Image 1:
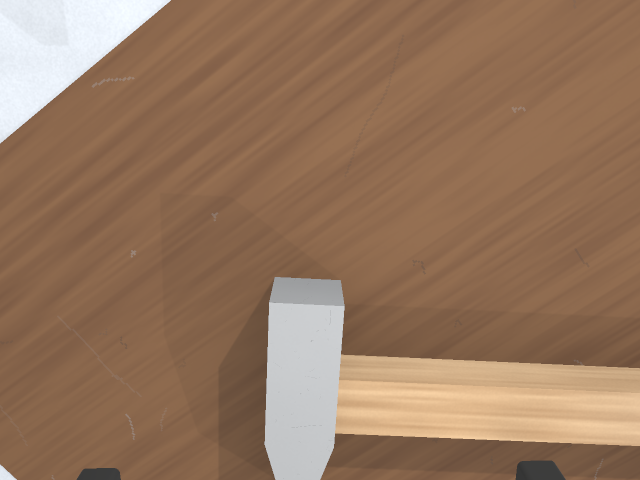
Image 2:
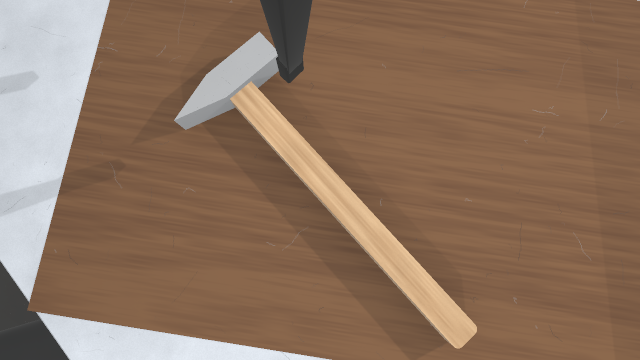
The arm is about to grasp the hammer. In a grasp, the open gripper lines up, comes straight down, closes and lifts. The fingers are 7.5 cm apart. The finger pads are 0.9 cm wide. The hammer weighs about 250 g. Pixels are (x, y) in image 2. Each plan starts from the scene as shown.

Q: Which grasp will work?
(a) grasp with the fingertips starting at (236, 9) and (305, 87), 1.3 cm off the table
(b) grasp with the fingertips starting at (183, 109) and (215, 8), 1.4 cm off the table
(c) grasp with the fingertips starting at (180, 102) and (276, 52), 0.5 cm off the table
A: (a)
